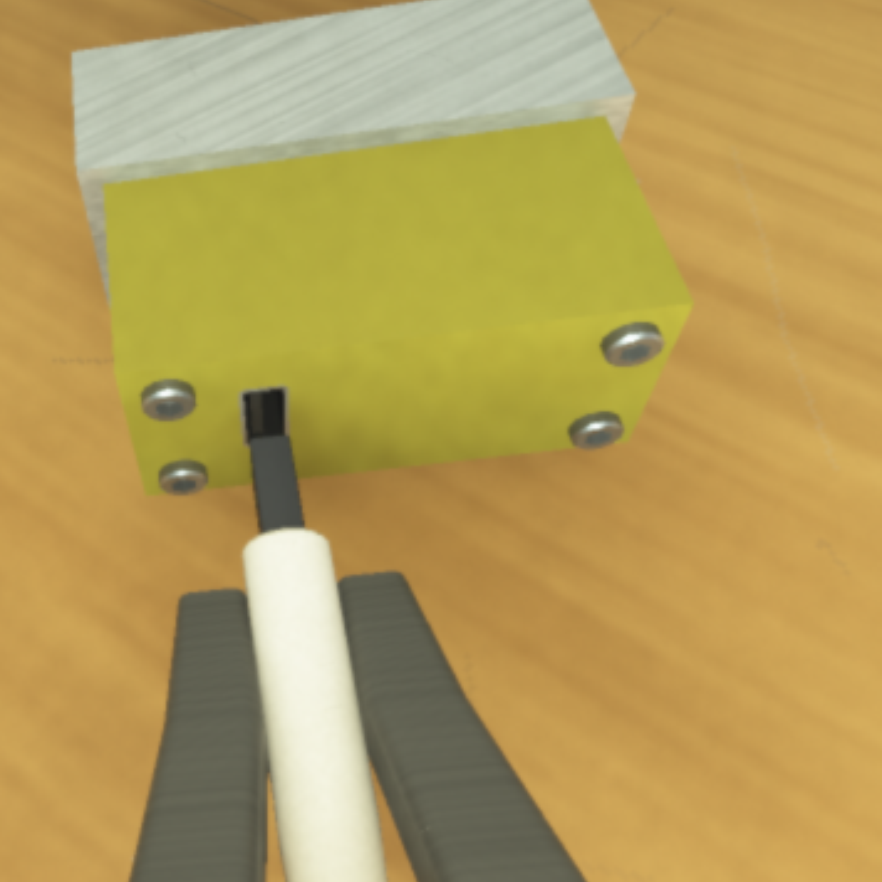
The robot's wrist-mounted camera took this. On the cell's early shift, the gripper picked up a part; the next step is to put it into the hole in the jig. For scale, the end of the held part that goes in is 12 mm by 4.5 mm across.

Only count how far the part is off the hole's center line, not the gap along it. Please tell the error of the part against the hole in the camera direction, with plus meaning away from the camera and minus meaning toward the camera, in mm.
-3.6 mm

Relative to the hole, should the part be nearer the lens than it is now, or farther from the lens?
Farther

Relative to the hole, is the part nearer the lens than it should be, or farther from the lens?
Nearer
